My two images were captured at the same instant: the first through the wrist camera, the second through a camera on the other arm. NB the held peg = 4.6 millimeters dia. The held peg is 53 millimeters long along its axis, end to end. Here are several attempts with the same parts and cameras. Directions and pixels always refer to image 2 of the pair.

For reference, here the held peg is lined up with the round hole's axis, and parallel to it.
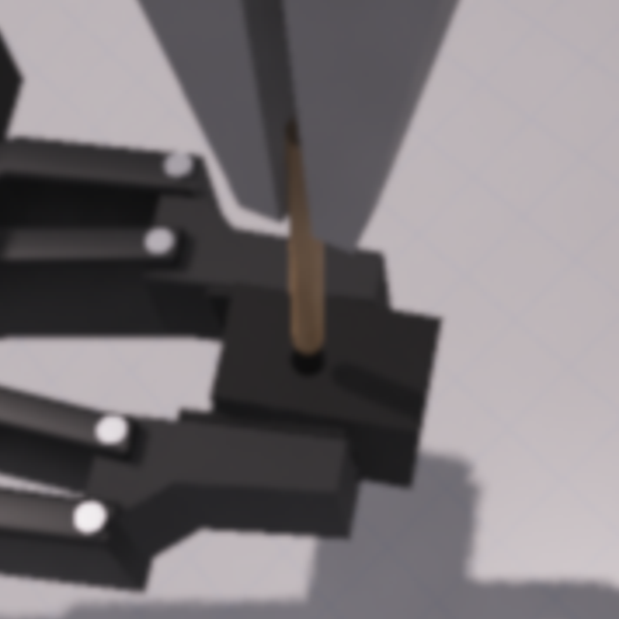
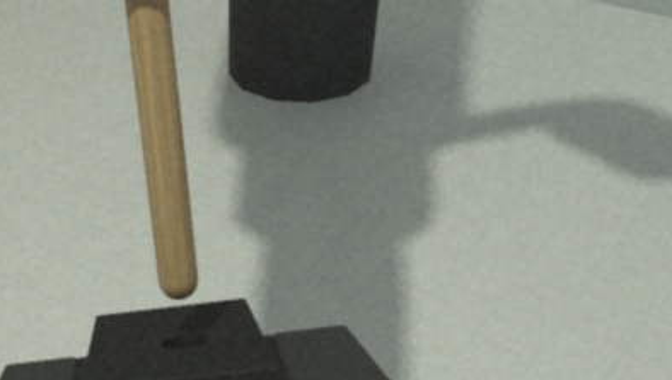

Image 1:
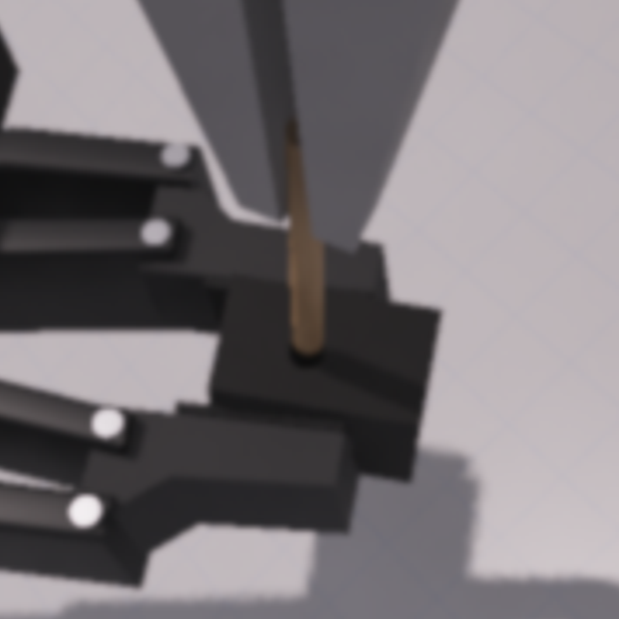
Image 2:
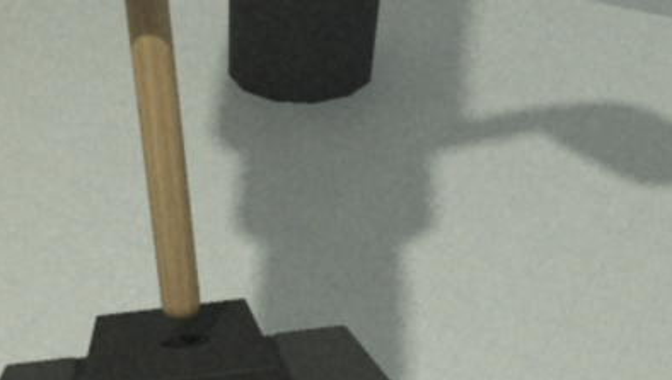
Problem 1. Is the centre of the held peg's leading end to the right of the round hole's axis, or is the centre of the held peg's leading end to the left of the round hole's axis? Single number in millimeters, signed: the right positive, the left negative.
0
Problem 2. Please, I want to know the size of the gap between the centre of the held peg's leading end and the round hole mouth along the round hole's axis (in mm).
2

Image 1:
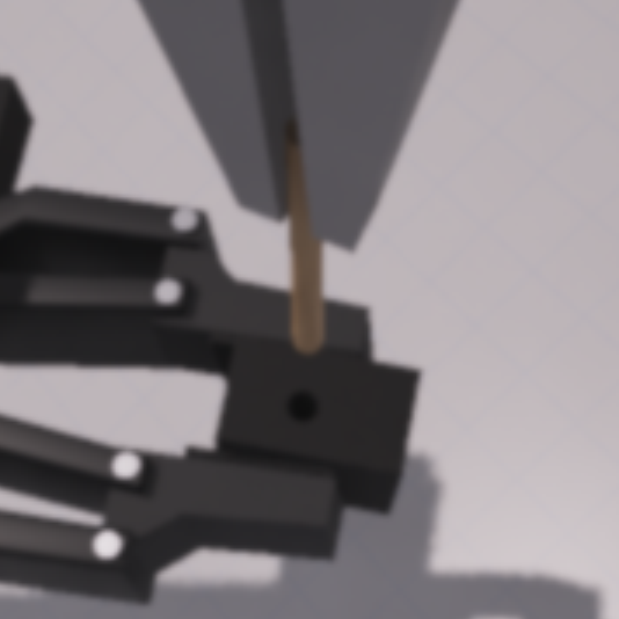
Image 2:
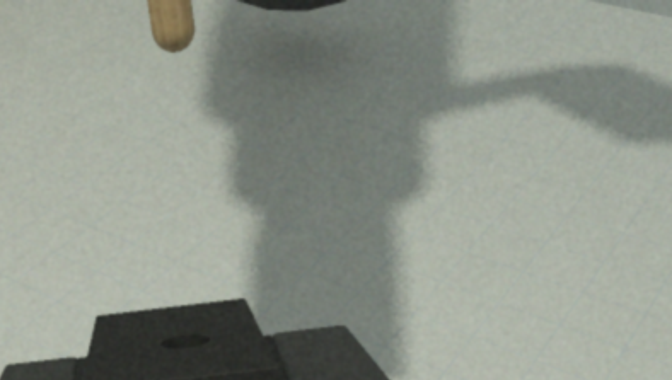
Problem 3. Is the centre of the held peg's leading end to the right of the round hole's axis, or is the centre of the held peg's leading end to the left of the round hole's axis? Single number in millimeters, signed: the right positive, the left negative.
3
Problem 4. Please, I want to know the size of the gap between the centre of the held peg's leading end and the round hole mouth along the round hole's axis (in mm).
31

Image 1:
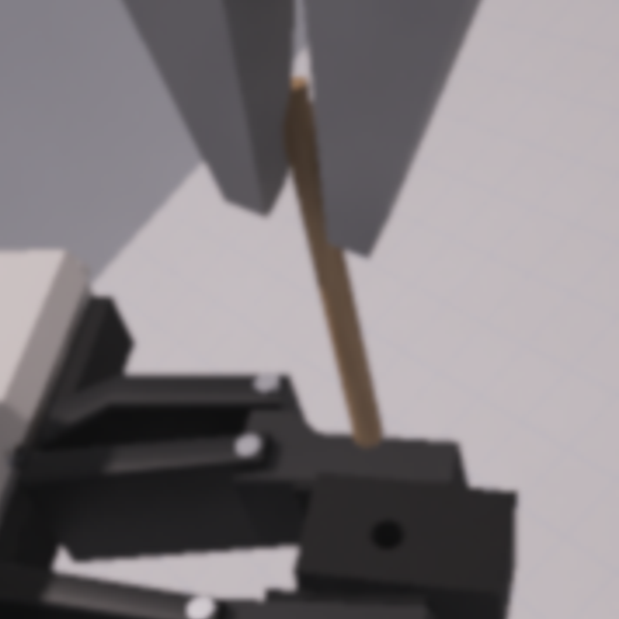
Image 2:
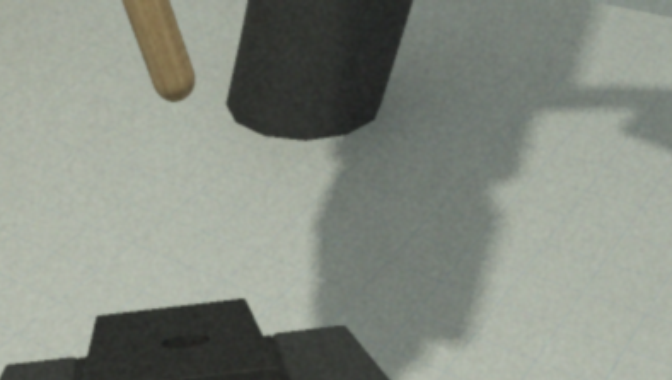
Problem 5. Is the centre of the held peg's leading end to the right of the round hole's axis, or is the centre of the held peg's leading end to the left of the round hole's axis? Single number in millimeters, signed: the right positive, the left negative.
2
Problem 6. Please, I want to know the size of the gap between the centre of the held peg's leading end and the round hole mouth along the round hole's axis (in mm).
27
